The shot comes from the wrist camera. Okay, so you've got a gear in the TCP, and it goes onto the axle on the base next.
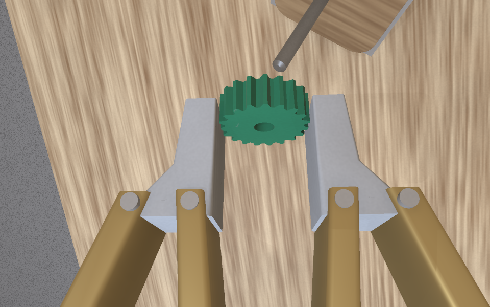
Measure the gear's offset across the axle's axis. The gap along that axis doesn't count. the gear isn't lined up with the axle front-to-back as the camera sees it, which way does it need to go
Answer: back, away from the camera
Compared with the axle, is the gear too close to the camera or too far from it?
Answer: Too close
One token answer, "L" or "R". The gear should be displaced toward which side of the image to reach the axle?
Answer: L
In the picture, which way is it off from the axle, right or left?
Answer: right
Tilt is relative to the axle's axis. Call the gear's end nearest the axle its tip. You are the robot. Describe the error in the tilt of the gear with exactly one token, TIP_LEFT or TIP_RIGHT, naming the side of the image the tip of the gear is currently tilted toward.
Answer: TIP_LEFT
